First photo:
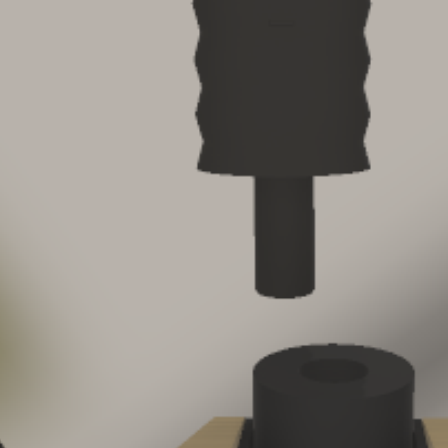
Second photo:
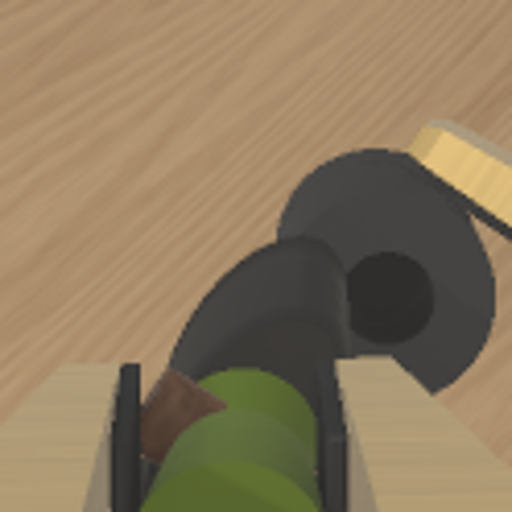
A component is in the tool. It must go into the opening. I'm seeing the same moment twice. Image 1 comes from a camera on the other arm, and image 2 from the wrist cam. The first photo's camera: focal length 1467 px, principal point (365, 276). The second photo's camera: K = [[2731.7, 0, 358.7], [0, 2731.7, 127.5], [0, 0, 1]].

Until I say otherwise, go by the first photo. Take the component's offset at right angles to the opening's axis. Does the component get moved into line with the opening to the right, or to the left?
right

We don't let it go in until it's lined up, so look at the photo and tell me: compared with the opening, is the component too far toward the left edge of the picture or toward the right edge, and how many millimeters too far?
Toward the left edge, 5.8 mm

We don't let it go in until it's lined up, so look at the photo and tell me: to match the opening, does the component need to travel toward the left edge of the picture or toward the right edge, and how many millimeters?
Toward the right edge, 5.8 mm

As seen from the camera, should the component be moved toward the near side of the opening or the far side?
near

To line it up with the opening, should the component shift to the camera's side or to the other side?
the camera's side
